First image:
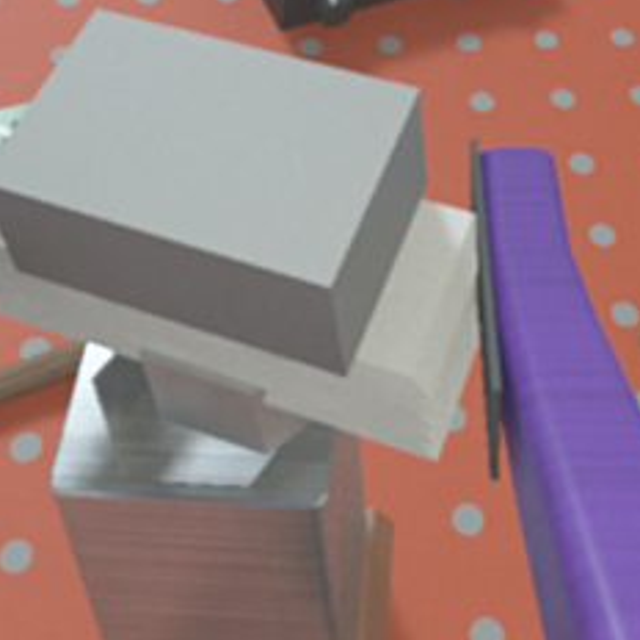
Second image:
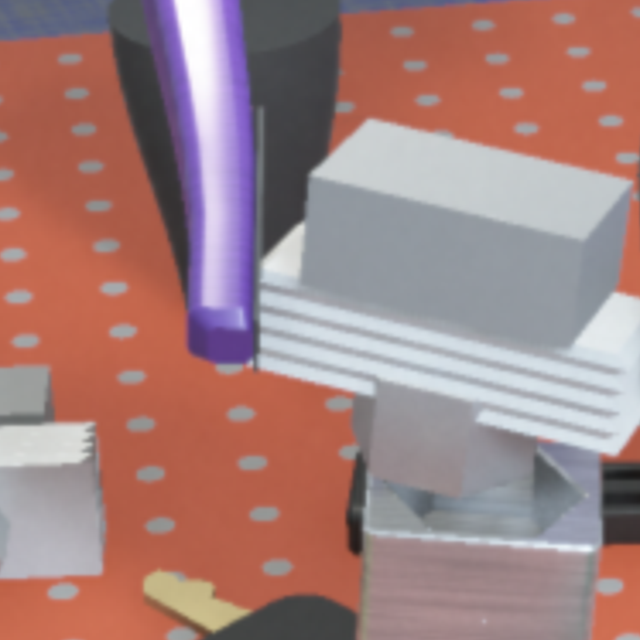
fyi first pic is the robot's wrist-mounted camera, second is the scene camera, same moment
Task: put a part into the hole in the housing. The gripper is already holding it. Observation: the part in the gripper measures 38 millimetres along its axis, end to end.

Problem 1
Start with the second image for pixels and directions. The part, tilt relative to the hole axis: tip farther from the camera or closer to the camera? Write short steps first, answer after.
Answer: If it were straight, the part would be seen about 59° from end-on
It's seen about 64° from end-on
Its tail end leans 64 - 59 = 5° farther from the camera, so its tip points closer to the camera
Answer: Closer

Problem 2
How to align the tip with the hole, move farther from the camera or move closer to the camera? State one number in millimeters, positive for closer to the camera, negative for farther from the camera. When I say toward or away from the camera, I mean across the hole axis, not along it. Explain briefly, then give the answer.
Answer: The second image: tip at (440, 456), hole at (485, 486)
The first image: tip at (258, 354), hole at (206, 384)
Let g be the gap along the axis, d the offset away from the second image's camera, and s the offset to the right in the second image
s ≈ -6.0 mm
In the second image it looks 3.4 mm out along the axis: 0.86 g + 0.52 d = 3.4
In the first image it looks 1.7 mm out along the axis: 0.55 g - 0.78 d + 0.29 s = 1.7
Solving: g = 4.6 mm, d = -1.1 mm
Answer: -1.1

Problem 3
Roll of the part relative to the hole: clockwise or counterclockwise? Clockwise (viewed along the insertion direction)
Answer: Clockwise

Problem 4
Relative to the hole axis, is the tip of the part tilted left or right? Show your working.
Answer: Tip at (440, 456)
30 mm back along its center line: (466, 240)
If it were straight, that would be at (456, 247)
The difference has a component of 9.1 px right
At about 8.23 px/mm, that's 9.1 / 8.23 = 1.1 mm
Its tail end leans asin(1.1 / 30) = 2° that way, so its tip points left
Answer: Left
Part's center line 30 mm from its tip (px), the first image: (215, 189)
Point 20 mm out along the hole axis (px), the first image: (185, 272)
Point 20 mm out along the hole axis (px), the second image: (497, 350)
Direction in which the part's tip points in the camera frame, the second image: [-0.17, 0.87, 0.46]
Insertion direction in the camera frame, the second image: [-0.13, 0.84, 0.53]
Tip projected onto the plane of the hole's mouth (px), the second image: (437, 487)
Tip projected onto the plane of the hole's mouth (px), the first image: (261, 378)
